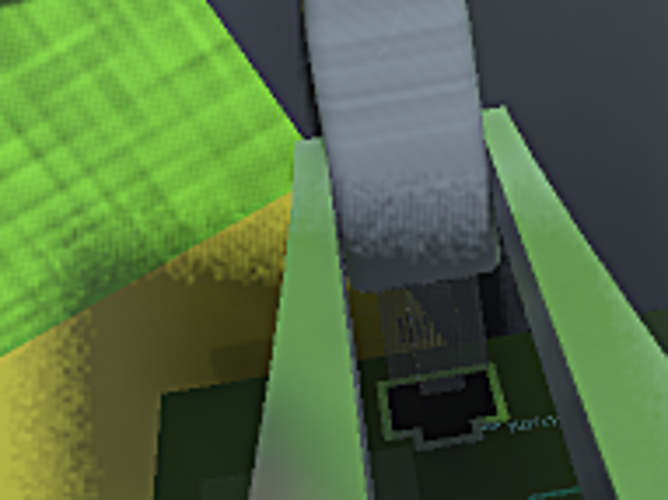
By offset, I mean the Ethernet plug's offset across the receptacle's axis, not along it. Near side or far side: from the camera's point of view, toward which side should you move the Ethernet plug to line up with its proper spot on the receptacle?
Near side
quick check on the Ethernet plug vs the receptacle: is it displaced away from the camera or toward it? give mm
away from the camera, 2 mm
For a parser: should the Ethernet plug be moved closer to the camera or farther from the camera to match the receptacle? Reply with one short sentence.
It should be moved closer to the camera.
